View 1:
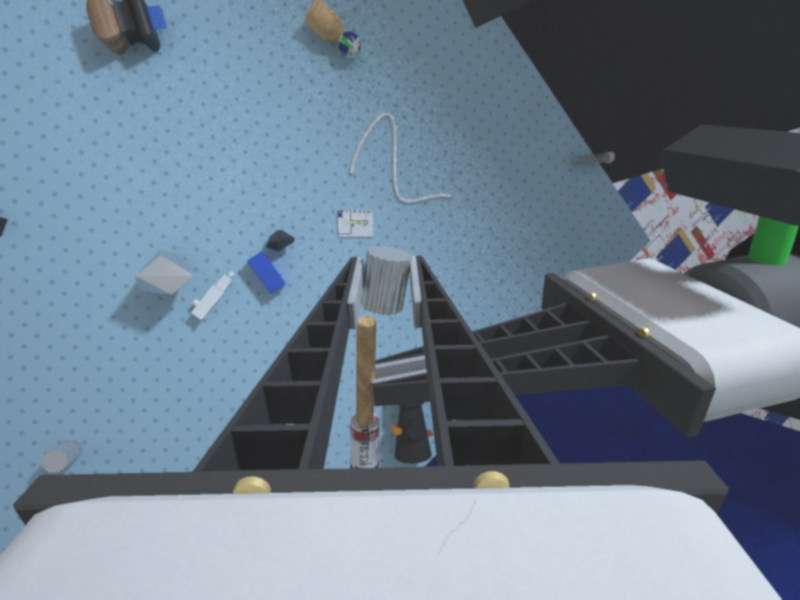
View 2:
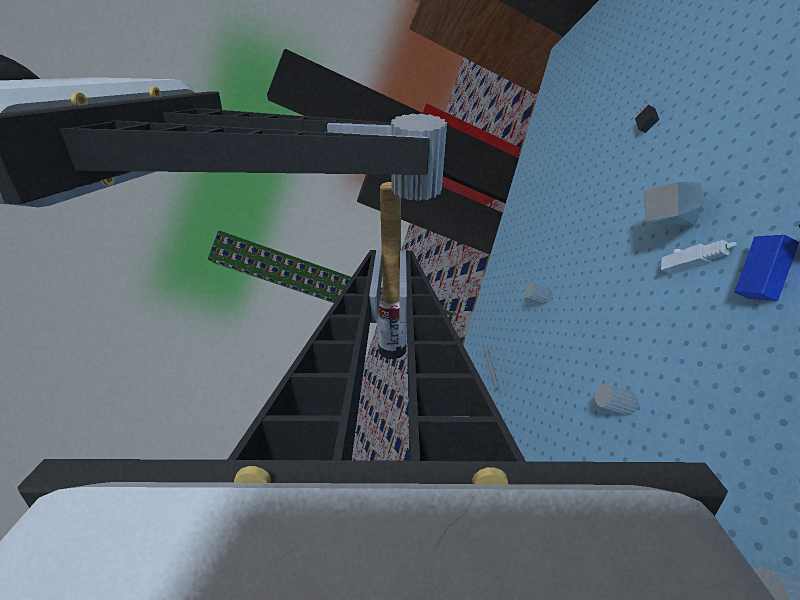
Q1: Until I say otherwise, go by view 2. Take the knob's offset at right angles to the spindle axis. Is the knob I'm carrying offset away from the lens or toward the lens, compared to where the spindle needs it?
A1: It's offset toward the lens.
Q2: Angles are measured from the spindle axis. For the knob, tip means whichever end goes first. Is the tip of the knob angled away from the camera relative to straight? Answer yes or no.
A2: yes
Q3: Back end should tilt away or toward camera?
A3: away
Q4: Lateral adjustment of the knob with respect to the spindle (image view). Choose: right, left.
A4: Left
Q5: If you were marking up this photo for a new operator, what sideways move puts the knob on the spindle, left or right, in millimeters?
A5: Left, 9.3 mm
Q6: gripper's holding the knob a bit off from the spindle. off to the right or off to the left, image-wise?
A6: to the right
